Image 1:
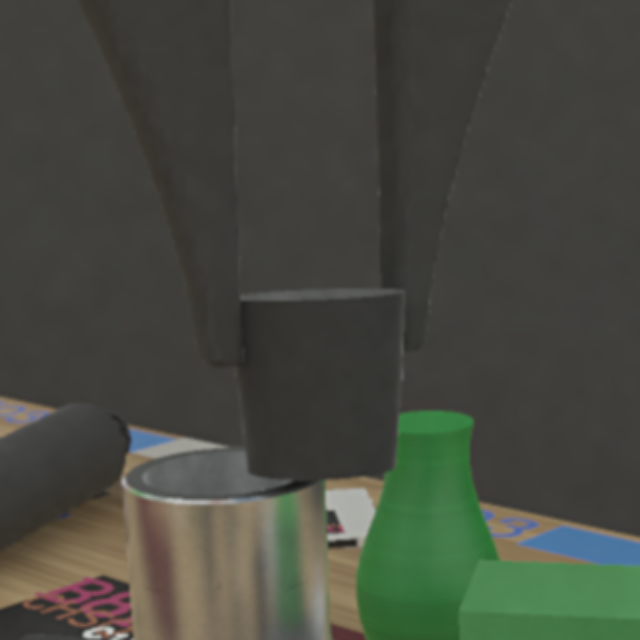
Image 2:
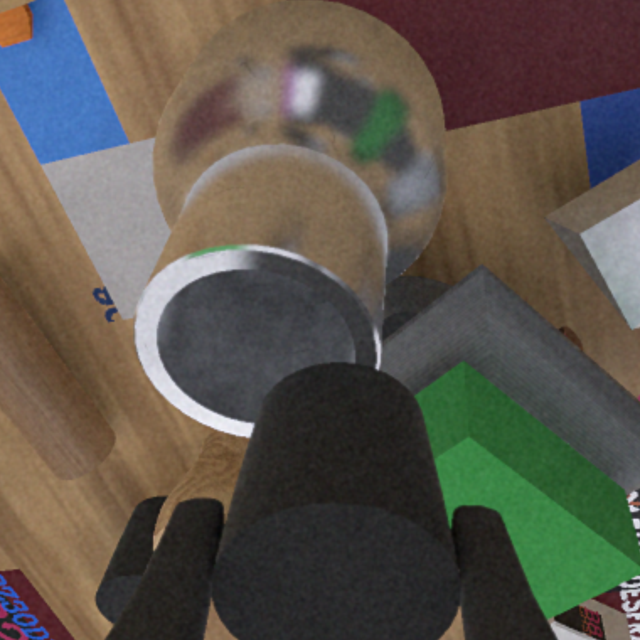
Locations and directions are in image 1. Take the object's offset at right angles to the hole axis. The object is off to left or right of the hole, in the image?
Right
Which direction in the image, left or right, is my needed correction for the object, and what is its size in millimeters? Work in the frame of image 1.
Left, 14.0 mm
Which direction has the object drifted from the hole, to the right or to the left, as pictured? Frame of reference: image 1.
It has drifted to the right.
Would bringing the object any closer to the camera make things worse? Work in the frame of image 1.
Yes
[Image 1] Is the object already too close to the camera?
Yes
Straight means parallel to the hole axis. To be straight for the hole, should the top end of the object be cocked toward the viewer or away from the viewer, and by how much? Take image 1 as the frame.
Toward the viewer, 6°
